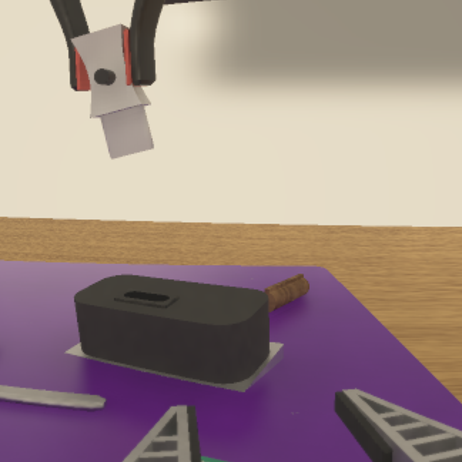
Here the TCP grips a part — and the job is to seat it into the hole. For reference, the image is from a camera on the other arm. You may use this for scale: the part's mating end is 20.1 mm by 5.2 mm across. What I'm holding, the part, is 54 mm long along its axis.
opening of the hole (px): (146, 296)
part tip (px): (132, 153)
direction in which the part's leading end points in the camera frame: [0.24, 0.96, 0.11]
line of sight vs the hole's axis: 69 degrees
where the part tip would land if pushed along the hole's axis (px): (145, 292)
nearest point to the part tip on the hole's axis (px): (133, 155)
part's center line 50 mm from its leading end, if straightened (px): (122, 38)
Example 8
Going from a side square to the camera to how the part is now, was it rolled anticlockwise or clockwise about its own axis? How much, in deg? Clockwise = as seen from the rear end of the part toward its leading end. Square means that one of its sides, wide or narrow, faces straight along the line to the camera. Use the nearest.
clockwise, 15 degrees
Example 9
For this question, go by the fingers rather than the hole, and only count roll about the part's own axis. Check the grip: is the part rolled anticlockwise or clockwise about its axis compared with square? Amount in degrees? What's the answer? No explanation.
anticlockwise, 21 degrees
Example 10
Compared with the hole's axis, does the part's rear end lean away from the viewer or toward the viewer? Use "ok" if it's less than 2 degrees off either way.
away
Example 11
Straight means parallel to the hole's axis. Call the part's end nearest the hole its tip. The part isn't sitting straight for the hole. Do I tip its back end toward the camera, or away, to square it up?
Toward
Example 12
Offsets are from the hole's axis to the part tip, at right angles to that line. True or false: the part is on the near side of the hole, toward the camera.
False
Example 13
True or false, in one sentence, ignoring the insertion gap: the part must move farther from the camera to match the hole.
False, it must not move farther from the camera.
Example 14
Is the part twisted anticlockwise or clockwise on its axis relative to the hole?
anticlockwise
